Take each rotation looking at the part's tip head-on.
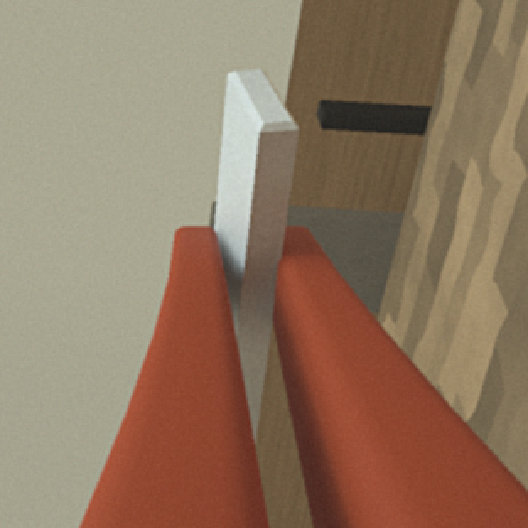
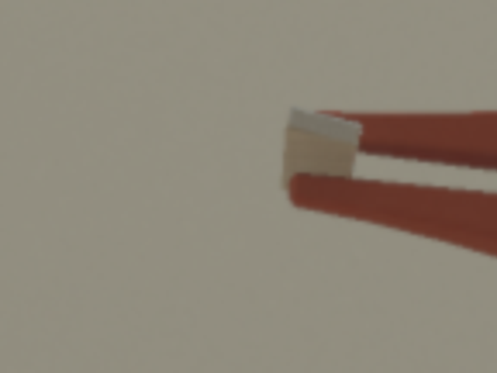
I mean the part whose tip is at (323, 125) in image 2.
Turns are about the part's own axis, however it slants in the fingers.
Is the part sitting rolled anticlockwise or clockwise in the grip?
Clockwise
